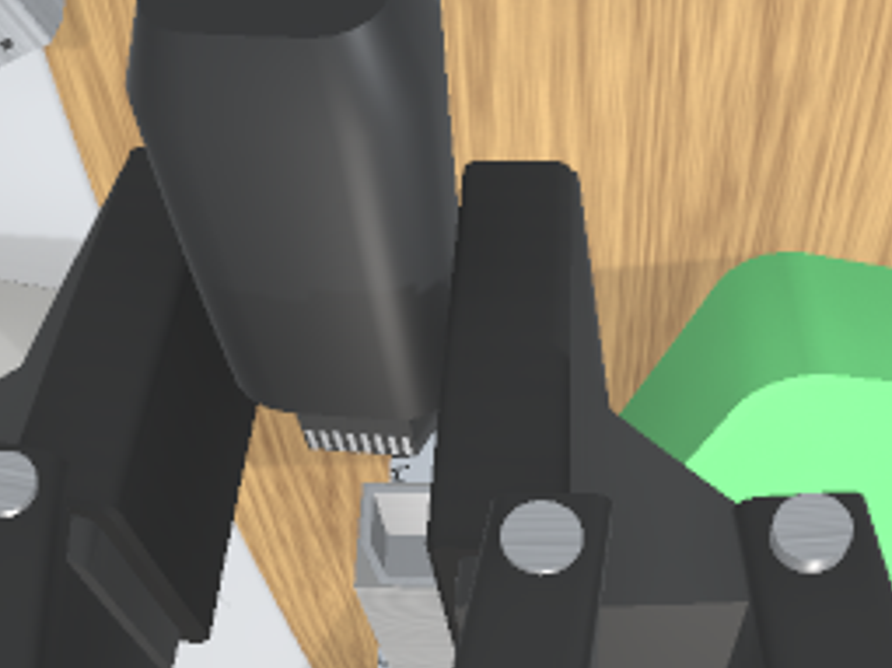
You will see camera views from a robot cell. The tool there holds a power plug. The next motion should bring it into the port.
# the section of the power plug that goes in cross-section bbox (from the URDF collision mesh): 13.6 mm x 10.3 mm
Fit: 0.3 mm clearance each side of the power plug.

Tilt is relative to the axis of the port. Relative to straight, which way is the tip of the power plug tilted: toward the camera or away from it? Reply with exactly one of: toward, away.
away
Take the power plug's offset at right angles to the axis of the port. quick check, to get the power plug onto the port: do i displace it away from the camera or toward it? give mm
away from the camera, 2 mm
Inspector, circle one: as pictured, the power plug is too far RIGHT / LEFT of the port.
Left
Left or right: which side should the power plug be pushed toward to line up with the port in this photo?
right
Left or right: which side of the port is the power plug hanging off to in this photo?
left
